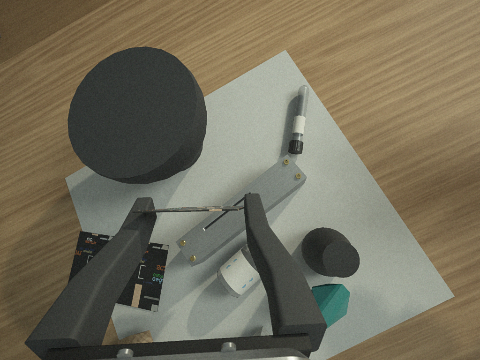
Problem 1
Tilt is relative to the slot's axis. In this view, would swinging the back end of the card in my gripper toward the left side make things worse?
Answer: No

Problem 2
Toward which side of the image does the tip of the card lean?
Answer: Left

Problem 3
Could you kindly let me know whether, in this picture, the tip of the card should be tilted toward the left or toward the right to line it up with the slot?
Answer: The tip should be tilted toward the right.

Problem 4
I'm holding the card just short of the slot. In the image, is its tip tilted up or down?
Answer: Up

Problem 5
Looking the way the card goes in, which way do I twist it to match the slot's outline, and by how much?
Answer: Counterclockwise, 36°

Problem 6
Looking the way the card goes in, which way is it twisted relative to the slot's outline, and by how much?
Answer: Clockwise, 36°

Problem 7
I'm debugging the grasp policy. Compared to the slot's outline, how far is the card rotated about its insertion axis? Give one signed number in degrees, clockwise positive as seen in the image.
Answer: 36°

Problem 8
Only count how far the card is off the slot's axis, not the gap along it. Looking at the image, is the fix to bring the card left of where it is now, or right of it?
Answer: The fix is to bring it right.

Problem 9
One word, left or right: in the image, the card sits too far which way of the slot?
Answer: left

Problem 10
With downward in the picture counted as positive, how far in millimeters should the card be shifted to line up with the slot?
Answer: +1.6 mm

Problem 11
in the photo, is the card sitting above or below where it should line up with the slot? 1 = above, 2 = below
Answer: 1

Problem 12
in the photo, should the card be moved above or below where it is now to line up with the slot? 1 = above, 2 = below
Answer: 2
